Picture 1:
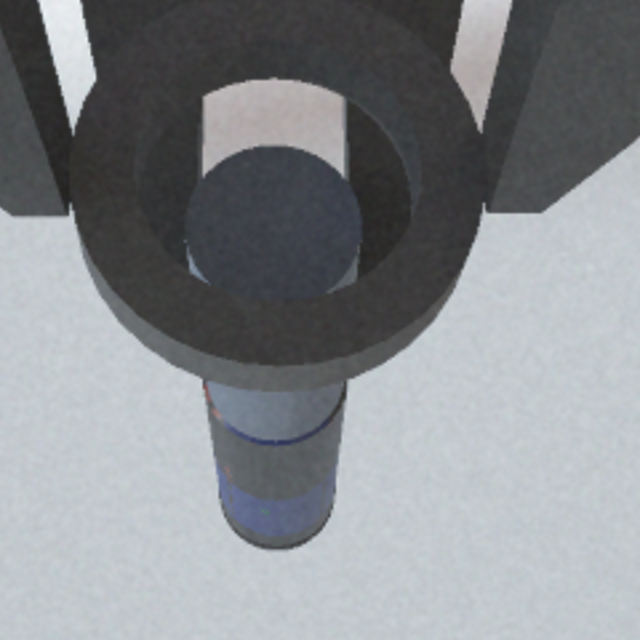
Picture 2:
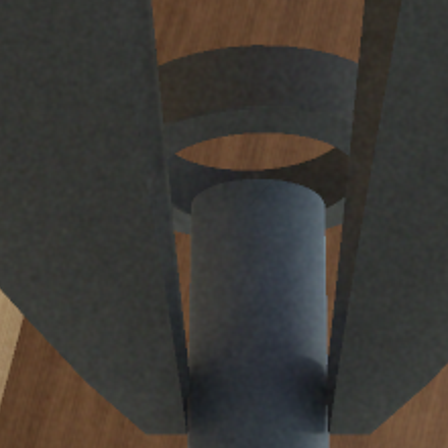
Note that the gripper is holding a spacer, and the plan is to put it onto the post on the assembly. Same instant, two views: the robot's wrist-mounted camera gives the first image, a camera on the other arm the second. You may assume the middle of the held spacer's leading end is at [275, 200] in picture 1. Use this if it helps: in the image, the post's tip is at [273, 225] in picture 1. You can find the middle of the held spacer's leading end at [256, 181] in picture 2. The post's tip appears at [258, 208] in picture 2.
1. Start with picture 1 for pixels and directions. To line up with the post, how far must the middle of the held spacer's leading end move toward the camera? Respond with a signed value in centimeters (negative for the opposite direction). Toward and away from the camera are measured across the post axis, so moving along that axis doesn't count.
0.13
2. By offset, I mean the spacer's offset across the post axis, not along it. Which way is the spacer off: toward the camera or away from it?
Away from the camera, 1.3 mm.
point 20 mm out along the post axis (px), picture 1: [272, 140]
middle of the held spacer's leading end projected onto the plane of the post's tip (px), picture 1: [275, 213]
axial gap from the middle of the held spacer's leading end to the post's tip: 0.33 cm
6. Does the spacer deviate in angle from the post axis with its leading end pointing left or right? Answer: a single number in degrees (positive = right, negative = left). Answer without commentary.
-2
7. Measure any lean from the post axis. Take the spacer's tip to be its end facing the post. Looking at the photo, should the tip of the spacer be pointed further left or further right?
It should be pointed further right.
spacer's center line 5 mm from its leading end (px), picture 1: [277, 179]
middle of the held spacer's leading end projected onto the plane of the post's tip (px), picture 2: [256, 204]
